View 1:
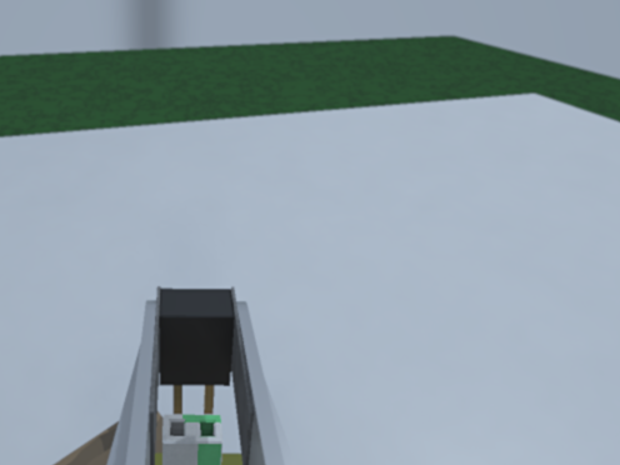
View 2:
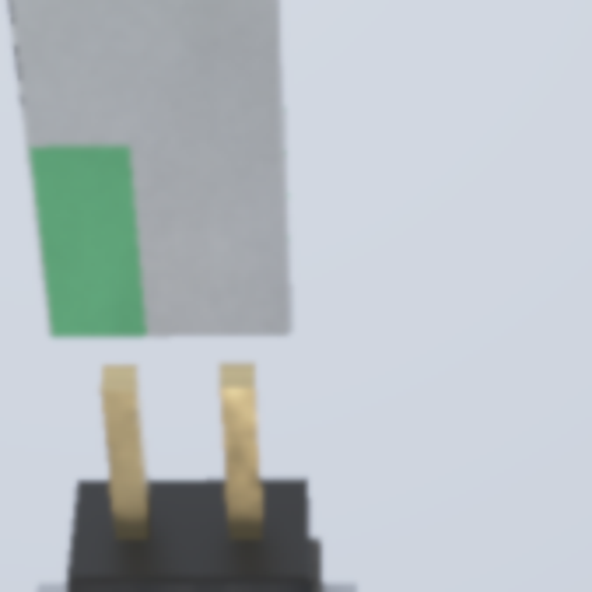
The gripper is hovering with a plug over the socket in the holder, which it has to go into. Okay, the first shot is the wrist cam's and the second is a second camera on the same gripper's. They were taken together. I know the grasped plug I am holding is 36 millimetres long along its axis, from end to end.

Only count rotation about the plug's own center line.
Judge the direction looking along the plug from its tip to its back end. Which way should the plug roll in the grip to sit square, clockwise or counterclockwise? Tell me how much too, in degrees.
0°
